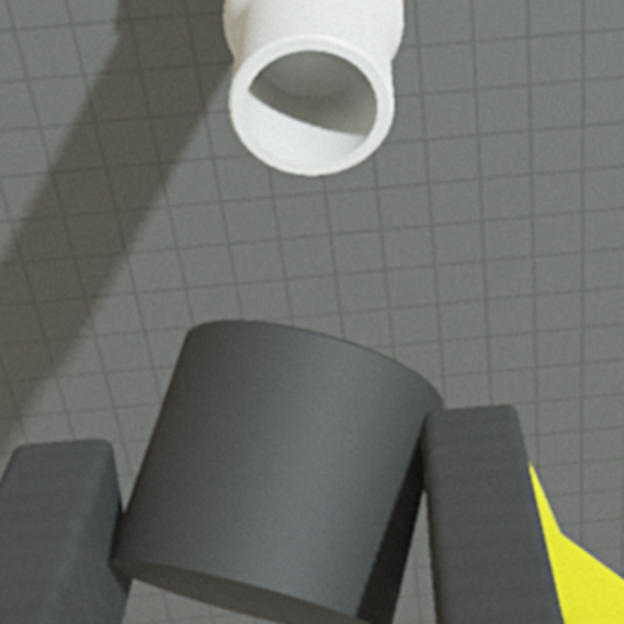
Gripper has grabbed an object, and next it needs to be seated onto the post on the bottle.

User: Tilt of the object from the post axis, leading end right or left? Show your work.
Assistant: Leading end at (314, 371)
20 mm back along its center line: (253, 583)
If it were straight, that would be at (312, 536)
The difference has a component of 59.0 px left
At about 11.67 px/mm, that's 59.0 / 11.67 = 5.1 mm
Its tail end leans asin(5.1 / 20) = 15° that way, so its leading end points right
Final answer: right
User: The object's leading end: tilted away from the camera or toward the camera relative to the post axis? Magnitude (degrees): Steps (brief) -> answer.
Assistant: If it were straight, the object would be seen about 42° from end-on
It's seen about 74° from end-on
Its tail end leans 74 - 42 = 32° away from the camera, so its leading end points toward the camera
Final answer: toward, 32°
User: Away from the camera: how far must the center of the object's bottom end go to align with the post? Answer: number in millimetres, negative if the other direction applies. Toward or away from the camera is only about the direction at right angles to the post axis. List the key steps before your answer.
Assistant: Leading end at (314, 371), post at (311, 108)
Gap along the axis ≈ 48.4 mm
Pushed straight on, it lands at (319, 115)
Its miss has a component of 7.0 px away from the camera
Scale that way ≈ 6.64 px/mm
Offset = 7.0 / 6.64 = 1.1 mm
Final answer: -1.1
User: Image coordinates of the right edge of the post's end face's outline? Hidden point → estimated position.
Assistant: (389, 110)
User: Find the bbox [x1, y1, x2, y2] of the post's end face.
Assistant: [232, 39, 389, 173]
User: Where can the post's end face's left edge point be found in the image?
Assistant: (232, 106)
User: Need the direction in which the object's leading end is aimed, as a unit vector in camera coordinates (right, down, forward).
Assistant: [0.22, -0.86, 0.47]
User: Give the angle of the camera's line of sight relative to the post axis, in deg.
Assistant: 31°
